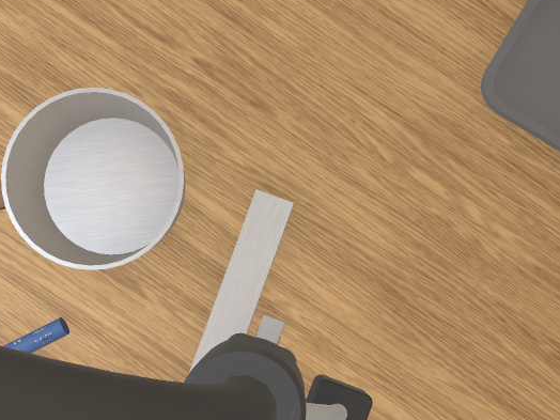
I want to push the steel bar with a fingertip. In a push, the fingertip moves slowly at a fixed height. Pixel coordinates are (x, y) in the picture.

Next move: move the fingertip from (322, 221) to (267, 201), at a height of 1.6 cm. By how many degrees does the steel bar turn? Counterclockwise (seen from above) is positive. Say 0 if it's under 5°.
14
